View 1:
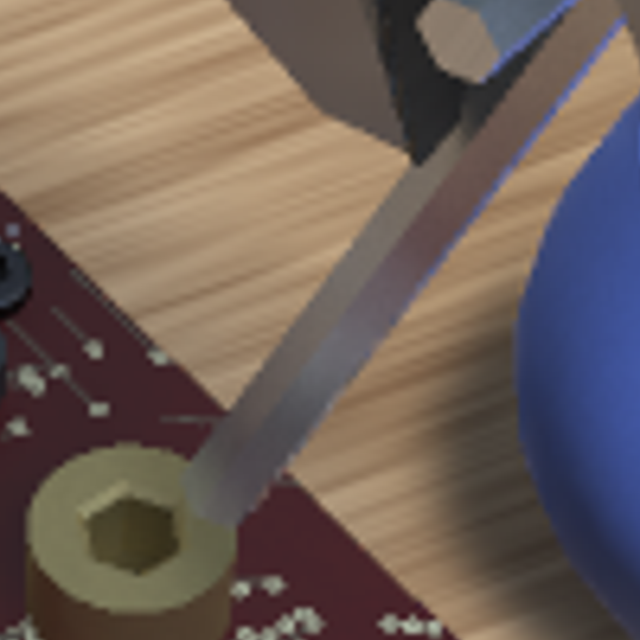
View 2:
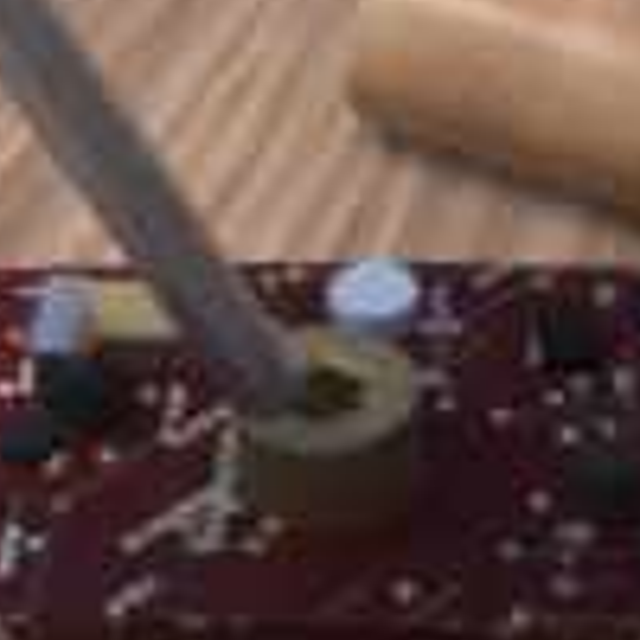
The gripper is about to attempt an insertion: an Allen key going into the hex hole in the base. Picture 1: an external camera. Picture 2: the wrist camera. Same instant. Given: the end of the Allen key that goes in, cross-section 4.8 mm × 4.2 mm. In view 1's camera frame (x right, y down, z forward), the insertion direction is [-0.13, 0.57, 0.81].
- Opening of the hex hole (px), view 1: [133, 528]
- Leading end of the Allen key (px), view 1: [216, 494]
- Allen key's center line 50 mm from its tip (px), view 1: [582, 5]
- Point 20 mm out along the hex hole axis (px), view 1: [146, 306]
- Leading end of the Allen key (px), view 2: [271, 395]
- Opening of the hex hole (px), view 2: [322, 387]
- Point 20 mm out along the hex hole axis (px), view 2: [290, 117]
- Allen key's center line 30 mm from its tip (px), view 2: [35, 55]
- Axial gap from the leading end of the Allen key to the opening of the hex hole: 3 mm
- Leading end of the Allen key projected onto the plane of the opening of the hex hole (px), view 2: [275, 428]
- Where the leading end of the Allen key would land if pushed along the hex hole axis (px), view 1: [214, 523]

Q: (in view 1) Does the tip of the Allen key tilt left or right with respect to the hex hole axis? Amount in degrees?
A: Left, 19 degrees

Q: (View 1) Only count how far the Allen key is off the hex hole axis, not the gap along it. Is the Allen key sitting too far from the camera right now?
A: Yes

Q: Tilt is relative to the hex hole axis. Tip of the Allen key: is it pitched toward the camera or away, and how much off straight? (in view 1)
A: Away, 4°

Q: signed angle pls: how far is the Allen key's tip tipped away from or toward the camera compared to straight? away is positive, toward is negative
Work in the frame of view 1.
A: +4°

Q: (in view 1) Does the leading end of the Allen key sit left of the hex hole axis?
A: No

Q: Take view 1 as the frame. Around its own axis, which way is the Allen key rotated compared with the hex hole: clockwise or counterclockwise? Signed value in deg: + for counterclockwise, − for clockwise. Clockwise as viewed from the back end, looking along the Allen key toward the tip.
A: 12

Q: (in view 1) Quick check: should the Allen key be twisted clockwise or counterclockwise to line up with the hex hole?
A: clockwise

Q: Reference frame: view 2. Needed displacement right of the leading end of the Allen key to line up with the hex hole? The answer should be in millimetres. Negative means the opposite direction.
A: 3

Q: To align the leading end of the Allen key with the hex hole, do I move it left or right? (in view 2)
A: Right
